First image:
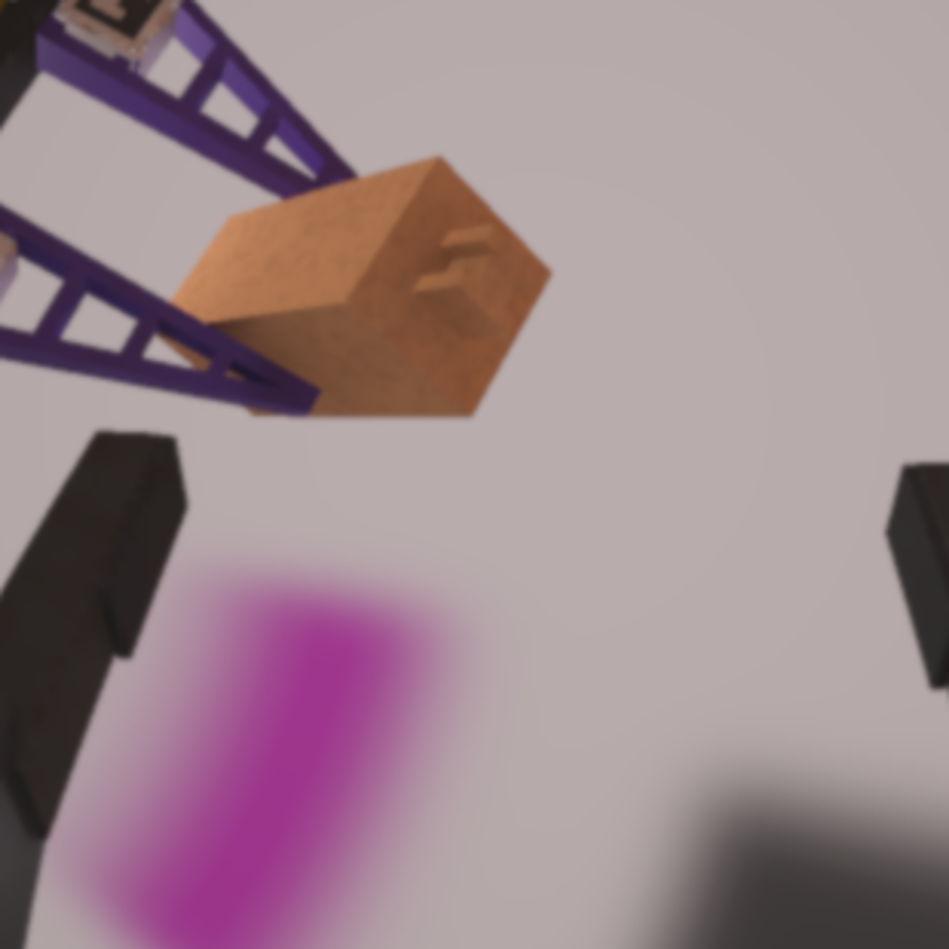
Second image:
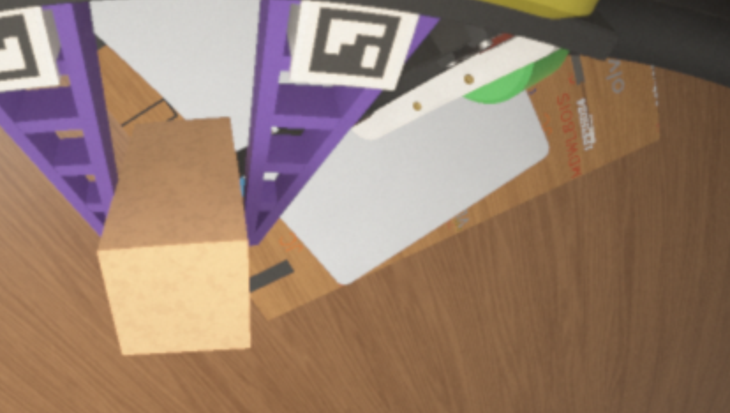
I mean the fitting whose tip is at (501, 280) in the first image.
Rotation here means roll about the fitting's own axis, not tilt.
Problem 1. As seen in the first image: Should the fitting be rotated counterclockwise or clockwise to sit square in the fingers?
Counterclockwise

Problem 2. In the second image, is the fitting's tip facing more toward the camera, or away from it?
Away

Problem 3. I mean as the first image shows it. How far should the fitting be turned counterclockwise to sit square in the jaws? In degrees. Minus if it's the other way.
4

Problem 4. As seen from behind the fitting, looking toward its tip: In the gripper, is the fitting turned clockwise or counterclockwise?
Counterclockwise
